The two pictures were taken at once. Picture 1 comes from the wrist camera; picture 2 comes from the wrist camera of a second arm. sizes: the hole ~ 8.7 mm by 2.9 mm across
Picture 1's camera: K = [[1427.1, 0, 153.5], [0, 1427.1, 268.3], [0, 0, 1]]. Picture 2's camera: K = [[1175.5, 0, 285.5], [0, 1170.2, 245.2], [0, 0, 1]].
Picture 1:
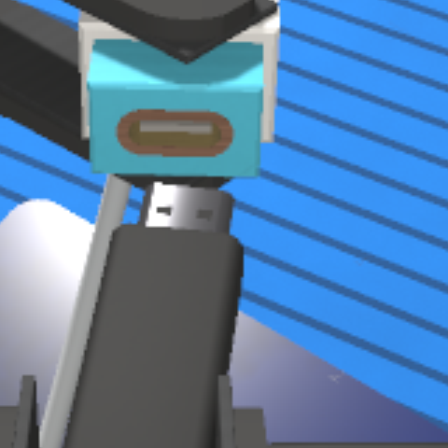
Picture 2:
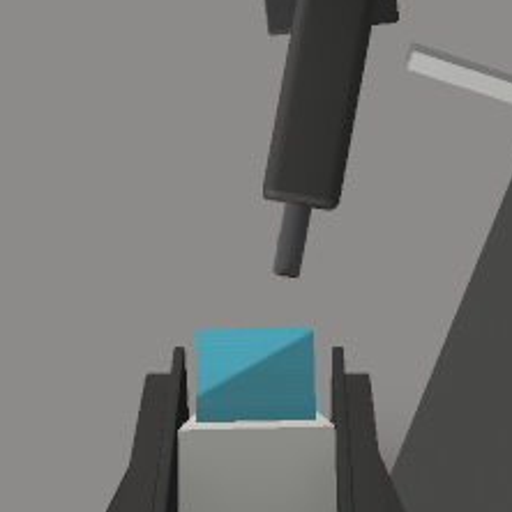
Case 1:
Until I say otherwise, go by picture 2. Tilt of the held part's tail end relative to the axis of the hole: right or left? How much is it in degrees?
12° right

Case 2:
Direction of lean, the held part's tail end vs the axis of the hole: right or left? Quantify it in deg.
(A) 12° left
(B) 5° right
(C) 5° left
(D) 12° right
D

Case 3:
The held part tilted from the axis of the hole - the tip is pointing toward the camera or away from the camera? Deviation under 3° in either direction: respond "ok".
away

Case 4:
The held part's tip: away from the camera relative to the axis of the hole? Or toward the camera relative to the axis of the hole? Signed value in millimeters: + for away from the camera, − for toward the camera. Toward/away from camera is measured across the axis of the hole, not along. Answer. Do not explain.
+2

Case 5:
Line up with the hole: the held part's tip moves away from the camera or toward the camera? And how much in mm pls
2 mm toward
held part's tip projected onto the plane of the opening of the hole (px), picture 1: (191, 160)
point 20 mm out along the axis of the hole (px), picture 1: (165, 270)
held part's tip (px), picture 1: (189, 194)
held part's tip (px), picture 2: (285, 275)
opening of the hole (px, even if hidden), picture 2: (254, 330)
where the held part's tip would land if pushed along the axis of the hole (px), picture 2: (286, 330)
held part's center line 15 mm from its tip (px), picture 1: (164, 324)
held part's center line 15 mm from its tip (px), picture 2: (313, 121)
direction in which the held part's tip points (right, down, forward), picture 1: [0.16, -0.77, 0.62]
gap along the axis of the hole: 5 mm
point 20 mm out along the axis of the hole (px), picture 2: (249, 120)
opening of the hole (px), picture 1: (174, 133)
